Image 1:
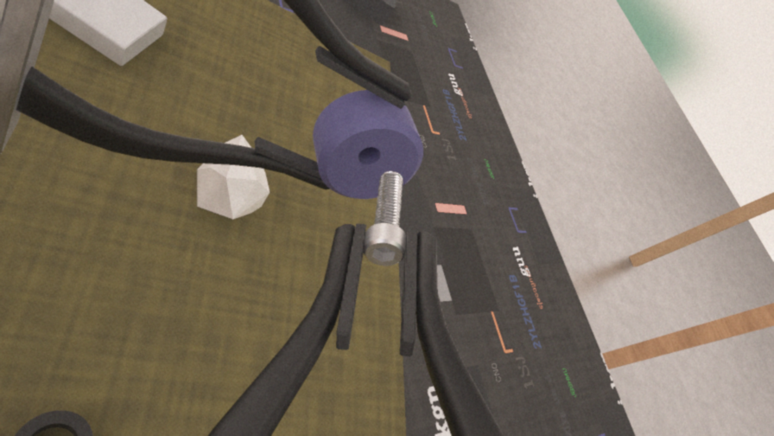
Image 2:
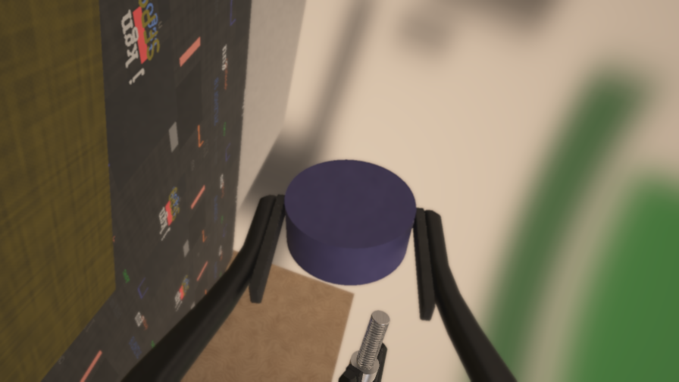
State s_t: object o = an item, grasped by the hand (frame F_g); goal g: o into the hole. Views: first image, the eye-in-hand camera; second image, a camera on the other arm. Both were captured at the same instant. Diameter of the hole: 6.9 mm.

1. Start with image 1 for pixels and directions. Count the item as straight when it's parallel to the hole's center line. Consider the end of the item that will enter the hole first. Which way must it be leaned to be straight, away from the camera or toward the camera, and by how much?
Toward the camera, 5.9°

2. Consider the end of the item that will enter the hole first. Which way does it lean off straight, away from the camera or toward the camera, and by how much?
Away from the camera, 5.9°

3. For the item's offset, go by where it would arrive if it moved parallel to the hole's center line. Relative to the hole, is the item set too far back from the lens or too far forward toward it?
Too far forward toward the lens, 10.1 mm.

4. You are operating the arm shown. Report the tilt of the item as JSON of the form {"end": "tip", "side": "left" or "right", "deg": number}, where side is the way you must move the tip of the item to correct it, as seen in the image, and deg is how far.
{"end": "tip", "side": "left", "deg": 15.9}
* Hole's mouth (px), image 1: (369,156)
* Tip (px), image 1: (391,179)
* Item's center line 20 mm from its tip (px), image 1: (385,239)
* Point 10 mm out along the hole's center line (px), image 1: (376,179)
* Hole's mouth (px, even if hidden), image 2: (355,251)
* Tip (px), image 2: (381,316)
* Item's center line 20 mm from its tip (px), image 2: (364,363)
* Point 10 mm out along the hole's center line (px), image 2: (353,274)
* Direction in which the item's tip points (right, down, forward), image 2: [0.22, -0.87, -0.44]
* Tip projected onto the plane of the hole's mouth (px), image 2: (390,270)
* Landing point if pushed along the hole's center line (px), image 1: (374,126)
